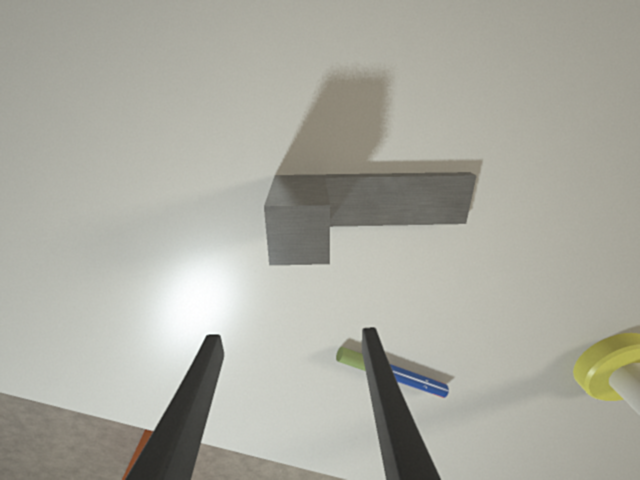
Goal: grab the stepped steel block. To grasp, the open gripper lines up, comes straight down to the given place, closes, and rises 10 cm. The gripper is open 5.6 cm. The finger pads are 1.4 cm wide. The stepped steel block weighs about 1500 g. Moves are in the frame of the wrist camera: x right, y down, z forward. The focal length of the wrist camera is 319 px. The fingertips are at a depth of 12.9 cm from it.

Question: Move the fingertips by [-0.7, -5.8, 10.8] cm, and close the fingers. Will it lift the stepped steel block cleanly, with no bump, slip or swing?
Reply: Yes

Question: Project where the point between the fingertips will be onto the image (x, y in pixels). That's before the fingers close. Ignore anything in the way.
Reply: [295, 216]

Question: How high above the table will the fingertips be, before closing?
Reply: 4.0 cm

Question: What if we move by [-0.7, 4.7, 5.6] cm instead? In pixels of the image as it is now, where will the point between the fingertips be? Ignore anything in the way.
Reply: [288, 391]

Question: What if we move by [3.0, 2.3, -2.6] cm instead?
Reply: [380, 438]

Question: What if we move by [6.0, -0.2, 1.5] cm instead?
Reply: [428, 327]

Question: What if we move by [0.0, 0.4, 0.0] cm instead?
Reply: [292, 351]

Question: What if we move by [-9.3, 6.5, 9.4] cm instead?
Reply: [171, 390]

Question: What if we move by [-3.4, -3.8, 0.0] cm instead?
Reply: [207, 246]

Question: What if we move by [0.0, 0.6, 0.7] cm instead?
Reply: [294, 351]
